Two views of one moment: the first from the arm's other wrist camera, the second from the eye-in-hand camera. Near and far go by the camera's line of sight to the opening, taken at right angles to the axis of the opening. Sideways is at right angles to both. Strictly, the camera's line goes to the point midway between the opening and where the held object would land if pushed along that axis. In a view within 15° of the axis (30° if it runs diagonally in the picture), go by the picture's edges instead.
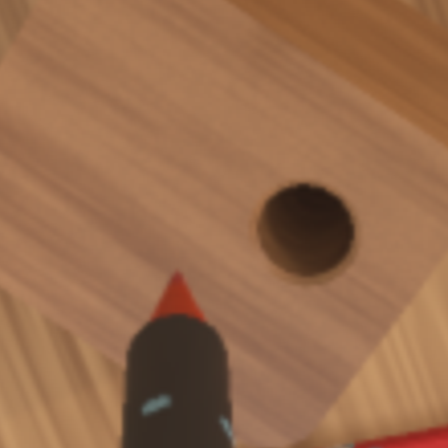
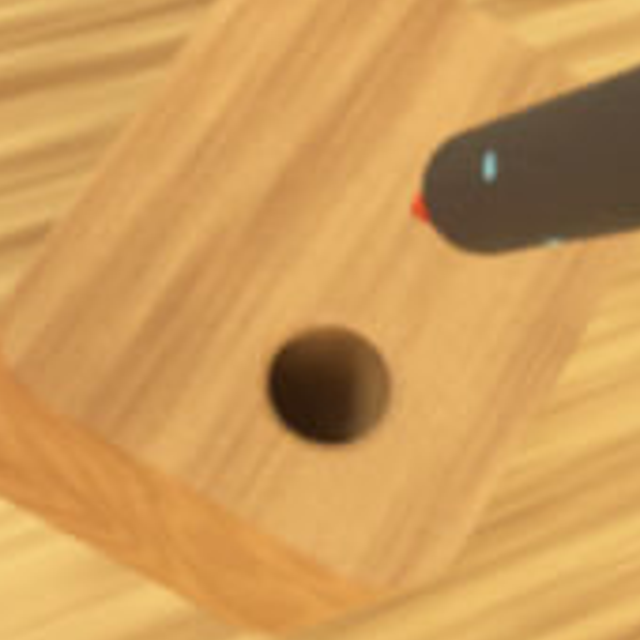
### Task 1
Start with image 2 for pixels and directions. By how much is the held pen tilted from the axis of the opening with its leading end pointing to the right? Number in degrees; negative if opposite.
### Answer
1
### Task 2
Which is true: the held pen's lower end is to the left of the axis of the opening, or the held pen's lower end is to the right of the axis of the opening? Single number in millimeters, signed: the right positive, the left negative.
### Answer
1.0
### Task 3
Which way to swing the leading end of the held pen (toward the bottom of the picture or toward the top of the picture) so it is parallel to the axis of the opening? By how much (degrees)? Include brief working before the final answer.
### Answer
Leading end at [415, 210]
50 mm back along its center line: [614, 157]
If it were straight, that would be at [633, 6]
The difference has a component of 147.6 px toward the bottom of the picture
At about 15.29 px/mm, that's 147.6 / 15.29 = 9.7 mm
Its tail end leans asin(9.7 / 50) = 11° that way, so its leading end points toward the top of the picture
Answer: 11 degrees down
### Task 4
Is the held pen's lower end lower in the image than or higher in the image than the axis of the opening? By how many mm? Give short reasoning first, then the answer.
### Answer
Leading end at [415, 210], opening at [332, 383]
Gap along the axis ≈ 21.4 mm
Pushed straight in, it lands at [351, 270]
Its miss has a component of 114.4 px toward the top of the picture
Scale that way ≈ 10.77 px/mm
Offset = 114.4 / 10.77 = 10.6 mm
Answer: 10.6 mm higher
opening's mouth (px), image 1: [304, 233]
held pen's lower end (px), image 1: [177, 275]
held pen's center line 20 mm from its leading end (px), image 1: [177, 356]
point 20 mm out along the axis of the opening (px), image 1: [279, 295]
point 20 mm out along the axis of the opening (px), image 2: [390, 338]
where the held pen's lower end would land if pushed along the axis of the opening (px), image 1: [213, 211]
